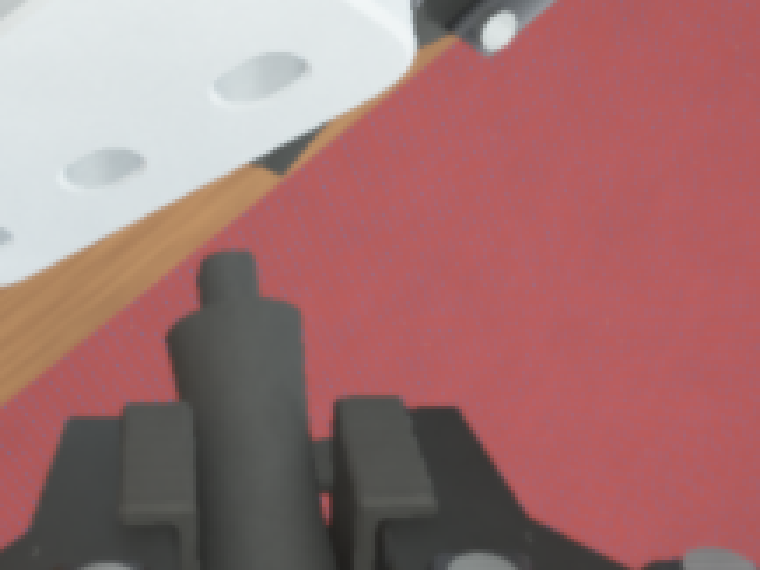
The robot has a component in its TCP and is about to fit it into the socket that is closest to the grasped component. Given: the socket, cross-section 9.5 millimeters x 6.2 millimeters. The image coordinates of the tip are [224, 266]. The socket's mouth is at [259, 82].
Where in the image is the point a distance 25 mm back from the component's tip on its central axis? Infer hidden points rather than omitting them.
[261, 540]
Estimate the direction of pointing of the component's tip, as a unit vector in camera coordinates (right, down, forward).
[-0.10, -0.94, 0.33]
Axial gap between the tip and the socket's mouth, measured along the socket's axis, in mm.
17 mm
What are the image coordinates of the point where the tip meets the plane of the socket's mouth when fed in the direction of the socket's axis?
[213, 101]
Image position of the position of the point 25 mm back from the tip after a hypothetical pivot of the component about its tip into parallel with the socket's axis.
[242, 537]
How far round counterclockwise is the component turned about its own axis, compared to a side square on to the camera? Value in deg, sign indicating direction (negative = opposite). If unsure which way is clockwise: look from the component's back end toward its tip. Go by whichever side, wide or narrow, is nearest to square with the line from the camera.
-11
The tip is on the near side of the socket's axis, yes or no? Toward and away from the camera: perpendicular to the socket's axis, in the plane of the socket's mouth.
no
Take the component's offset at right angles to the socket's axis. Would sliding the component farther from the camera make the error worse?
Yes
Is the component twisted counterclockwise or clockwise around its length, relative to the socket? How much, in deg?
counterclockwise, 40°
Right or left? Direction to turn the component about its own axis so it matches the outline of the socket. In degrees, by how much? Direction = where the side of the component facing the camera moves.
right, 40°
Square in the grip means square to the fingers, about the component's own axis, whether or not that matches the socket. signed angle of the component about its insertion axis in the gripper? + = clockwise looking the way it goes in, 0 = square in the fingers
+6°
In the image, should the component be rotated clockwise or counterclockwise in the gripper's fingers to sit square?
counterclockwise
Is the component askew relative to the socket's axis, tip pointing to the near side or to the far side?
near side
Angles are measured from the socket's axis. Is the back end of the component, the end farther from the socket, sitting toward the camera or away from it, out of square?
Away from it
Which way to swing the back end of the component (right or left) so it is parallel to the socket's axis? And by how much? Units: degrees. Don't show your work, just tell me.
left, 3°
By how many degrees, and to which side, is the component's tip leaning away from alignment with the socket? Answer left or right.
3 degrees, left
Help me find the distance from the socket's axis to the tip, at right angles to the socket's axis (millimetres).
5 mm
